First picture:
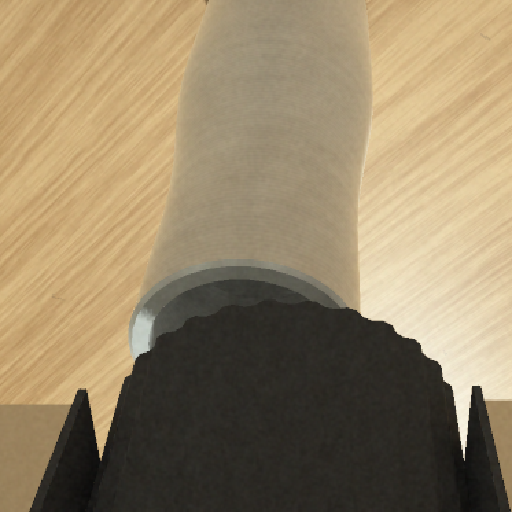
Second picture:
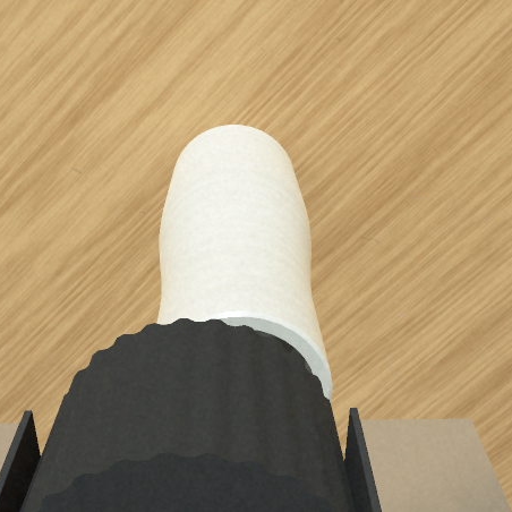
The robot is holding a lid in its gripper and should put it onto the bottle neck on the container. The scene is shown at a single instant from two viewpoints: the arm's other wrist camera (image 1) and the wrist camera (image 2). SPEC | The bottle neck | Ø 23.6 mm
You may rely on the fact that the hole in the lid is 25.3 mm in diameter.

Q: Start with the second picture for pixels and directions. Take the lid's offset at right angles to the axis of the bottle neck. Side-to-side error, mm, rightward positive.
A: -4.8 mm
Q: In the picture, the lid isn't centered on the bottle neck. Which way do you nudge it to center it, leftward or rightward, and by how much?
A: Rightward, 4.8 mm
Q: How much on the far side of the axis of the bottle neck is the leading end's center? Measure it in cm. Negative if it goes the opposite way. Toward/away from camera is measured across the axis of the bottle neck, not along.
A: -0.04
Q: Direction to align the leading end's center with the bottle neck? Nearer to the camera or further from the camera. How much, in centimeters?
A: Further, 0.04 cm
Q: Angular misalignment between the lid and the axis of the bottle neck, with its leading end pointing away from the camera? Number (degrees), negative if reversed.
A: 0.0
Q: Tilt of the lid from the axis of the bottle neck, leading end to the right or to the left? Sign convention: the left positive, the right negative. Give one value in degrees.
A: 0.0
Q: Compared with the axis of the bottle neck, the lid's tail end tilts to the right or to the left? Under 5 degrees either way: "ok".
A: ok
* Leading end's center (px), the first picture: (288, 421)
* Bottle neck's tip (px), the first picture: (245, 350)
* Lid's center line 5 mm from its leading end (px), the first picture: (285, 469)
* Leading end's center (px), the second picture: (197, 438)
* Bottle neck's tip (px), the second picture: (238, 395)
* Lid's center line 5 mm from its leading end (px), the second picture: (195, 471)
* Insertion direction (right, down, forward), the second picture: [-0.03, -0.35, 0.94]
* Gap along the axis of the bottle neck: 0.82 cm
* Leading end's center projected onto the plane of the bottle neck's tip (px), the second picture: (200, 393)
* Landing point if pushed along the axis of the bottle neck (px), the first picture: (293, 353)
